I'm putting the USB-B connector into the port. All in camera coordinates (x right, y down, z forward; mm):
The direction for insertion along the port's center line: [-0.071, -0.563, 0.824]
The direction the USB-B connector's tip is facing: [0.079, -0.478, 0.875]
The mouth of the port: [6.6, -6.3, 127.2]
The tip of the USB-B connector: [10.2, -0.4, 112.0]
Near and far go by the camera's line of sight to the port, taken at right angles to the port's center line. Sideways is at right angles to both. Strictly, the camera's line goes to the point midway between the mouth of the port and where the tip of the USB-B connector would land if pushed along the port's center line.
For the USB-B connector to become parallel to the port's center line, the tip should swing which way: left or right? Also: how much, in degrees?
Left, 7°
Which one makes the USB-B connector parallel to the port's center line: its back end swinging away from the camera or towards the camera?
Away
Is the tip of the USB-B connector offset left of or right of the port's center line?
Right
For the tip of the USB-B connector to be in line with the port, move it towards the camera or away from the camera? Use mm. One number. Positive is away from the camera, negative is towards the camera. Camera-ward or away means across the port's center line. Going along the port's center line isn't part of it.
3.1
